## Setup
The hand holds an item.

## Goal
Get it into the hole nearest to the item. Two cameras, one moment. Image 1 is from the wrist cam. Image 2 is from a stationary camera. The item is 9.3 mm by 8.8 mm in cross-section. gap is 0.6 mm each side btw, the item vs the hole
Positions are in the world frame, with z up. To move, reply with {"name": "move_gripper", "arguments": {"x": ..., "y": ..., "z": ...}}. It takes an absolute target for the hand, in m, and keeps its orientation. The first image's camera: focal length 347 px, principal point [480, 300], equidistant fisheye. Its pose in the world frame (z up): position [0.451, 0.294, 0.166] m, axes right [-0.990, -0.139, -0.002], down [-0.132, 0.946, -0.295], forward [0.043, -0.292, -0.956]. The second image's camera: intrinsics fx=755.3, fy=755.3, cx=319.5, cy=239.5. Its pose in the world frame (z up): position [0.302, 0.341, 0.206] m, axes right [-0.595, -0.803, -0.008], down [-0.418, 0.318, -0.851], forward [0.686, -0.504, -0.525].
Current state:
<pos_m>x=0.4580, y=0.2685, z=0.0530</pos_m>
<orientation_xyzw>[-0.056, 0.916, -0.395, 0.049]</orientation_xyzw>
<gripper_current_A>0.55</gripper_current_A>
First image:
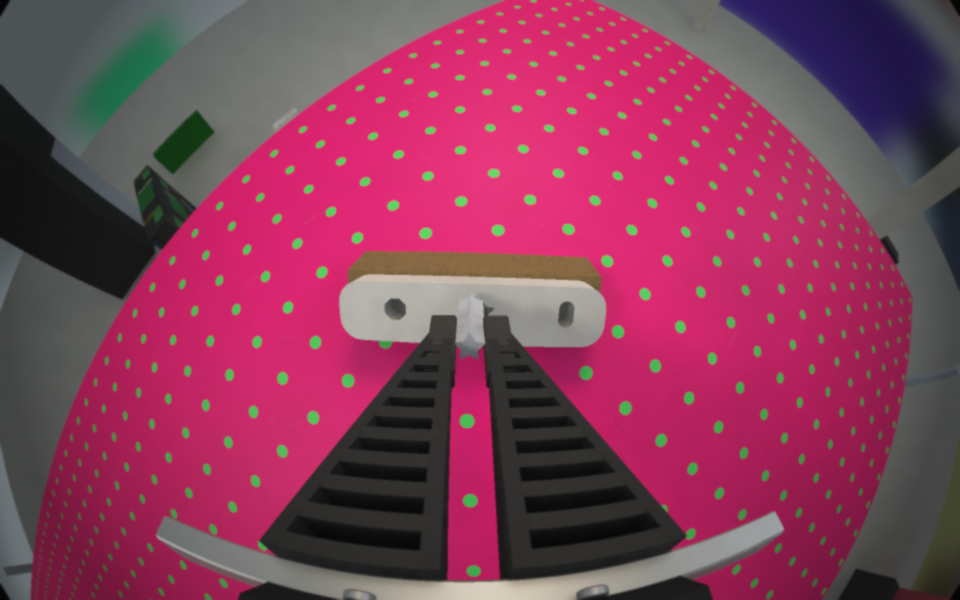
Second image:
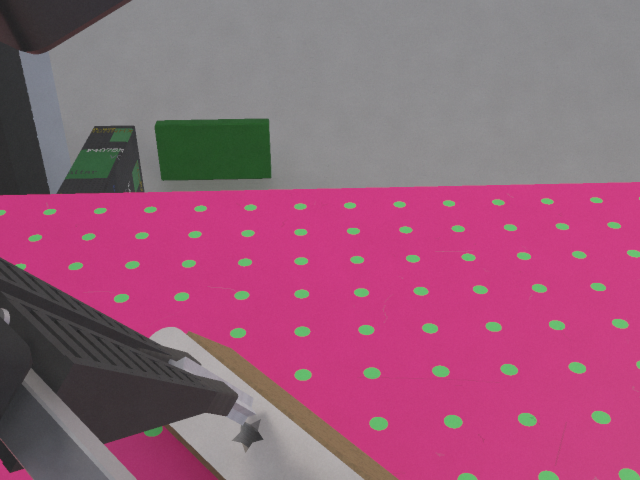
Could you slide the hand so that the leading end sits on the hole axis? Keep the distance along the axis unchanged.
{"name": "move_gripper", "arguments": {"x": 0.4538, "y": 0.2723, "z": 0.0504}}
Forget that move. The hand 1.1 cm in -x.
{"name": "move_gripper", "arguments": {"x": 0.4470, "y": 0.2685, "z": 0.0530}}
